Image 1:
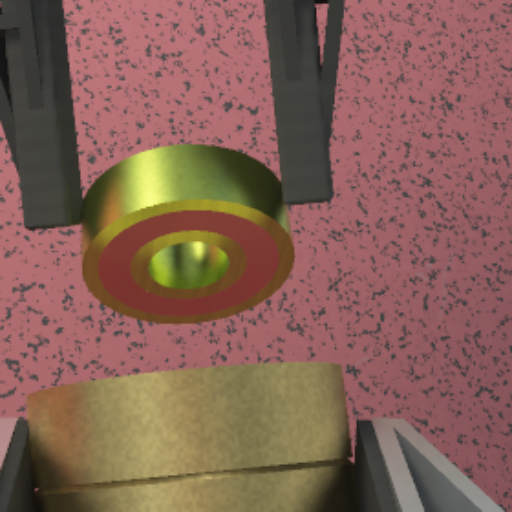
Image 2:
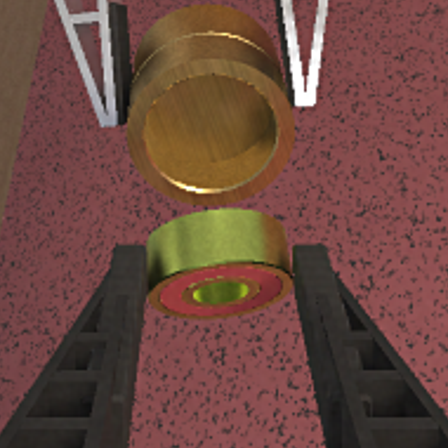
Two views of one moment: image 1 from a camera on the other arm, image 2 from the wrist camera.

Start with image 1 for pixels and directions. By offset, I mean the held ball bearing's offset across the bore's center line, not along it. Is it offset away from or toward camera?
Away
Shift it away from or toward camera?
Toward
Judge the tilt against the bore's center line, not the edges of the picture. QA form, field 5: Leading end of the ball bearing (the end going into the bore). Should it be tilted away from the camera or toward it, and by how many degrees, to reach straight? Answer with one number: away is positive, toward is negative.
25°
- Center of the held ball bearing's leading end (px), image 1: [188, 266]
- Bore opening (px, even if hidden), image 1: [184, 383]
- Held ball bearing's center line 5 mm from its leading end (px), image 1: [185, 234]
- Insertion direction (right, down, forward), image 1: [0.10, 0.97, -0.22]
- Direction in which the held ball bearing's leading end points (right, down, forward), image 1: [0.08, 0.78, -0.62]
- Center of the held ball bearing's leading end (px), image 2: [215, 241]
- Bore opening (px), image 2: [211, 134]
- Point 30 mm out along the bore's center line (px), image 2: [220, 251]
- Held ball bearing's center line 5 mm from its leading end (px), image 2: [218, 270]
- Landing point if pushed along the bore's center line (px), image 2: [211, 184]
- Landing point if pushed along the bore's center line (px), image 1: [200, 388]
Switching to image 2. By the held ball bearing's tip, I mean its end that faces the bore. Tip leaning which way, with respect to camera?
Toward the camera.
